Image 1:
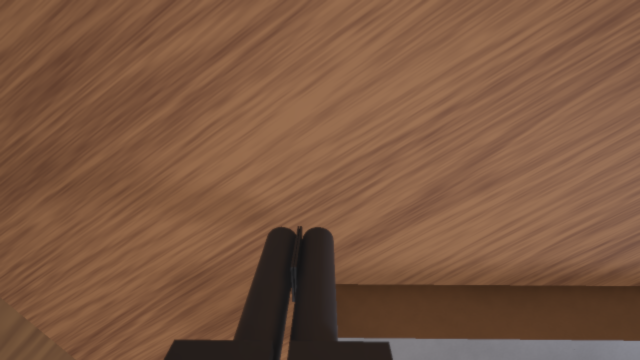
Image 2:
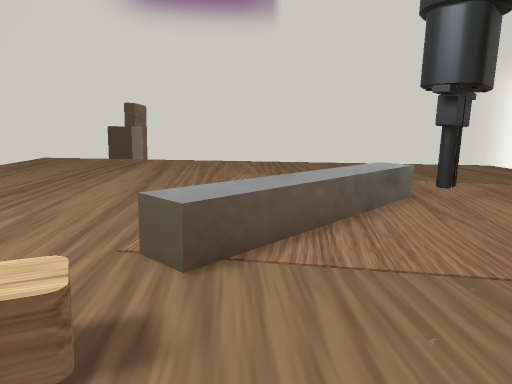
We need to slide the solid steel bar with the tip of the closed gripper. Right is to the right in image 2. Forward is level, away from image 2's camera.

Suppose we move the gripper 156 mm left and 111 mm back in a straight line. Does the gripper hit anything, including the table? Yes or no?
Yes
